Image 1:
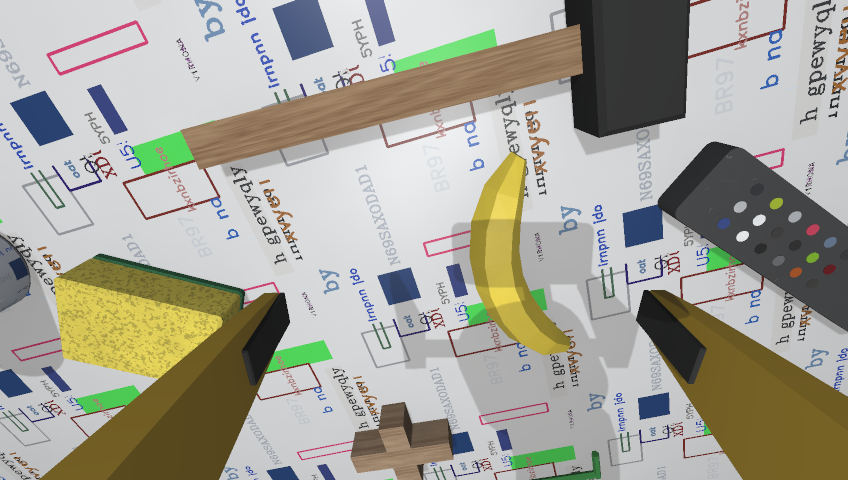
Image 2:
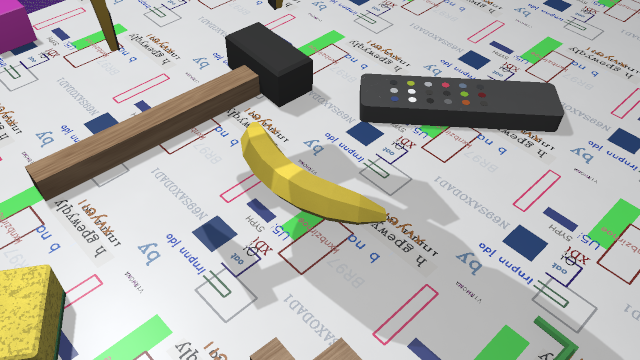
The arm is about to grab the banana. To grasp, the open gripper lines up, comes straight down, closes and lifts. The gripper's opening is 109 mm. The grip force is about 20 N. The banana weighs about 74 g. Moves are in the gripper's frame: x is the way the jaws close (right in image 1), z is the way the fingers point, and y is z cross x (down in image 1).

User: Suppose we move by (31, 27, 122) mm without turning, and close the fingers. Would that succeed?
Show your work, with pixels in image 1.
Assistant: Open fingertips: (408, 232) and (581, 230)
Their height above the table: 7 mm
Way in: clear.
The fingers overlap it by 20 mm from their tips.
Width at the pads: 30 mm
Once gripped, the pads press on it head-on.
Weight: about 74 g
Center of mass: (510, 277), 33 mm horizontally from the middle of where it's gripped
The pads can hold that.
Answer: Yes
